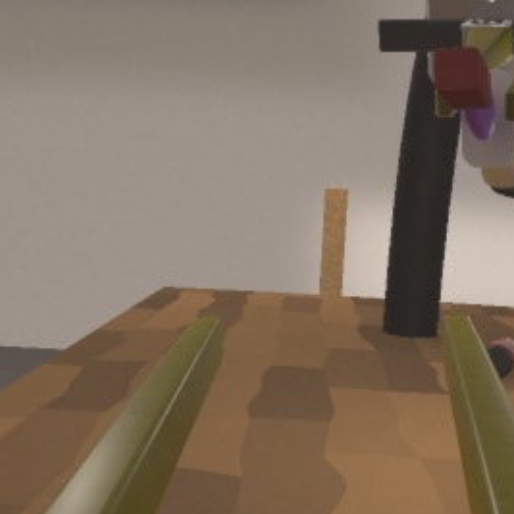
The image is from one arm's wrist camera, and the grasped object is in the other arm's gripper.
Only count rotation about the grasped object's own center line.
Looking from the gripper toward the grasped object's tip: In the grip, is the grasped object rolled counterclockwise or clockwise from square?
Clockwise
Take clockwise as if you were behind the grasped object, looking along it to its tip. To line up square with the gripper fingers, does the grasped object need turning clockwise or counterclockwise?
Counterclockwise
